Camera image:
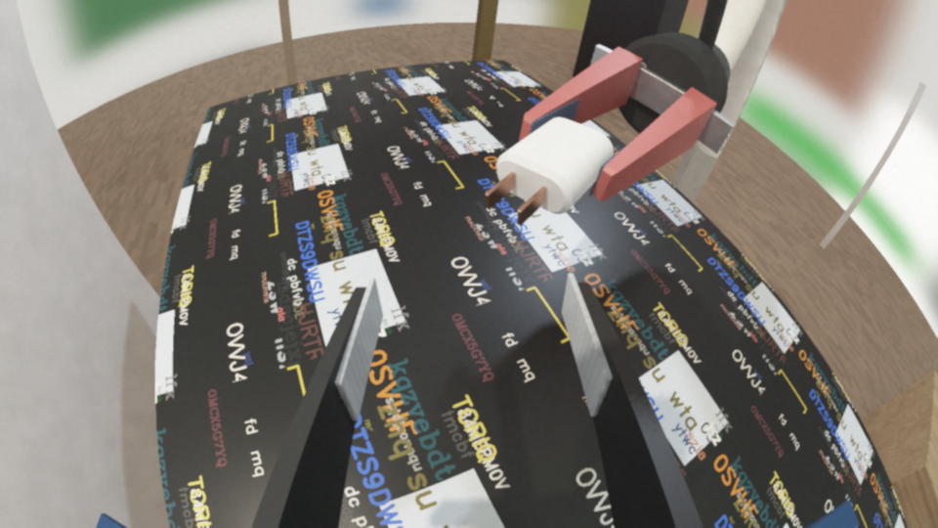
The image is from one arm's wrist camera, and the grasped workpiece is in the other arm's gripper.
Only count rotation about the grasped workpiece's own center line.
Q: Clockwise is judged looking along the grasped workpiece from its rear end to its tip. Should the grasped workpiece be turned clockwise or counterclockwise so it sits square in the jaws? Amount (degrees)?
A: counterclockwise, 9°
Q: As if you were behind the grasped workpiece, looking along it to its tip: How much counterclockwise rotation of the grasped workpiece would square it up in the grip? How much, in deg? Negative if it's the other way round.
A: 9
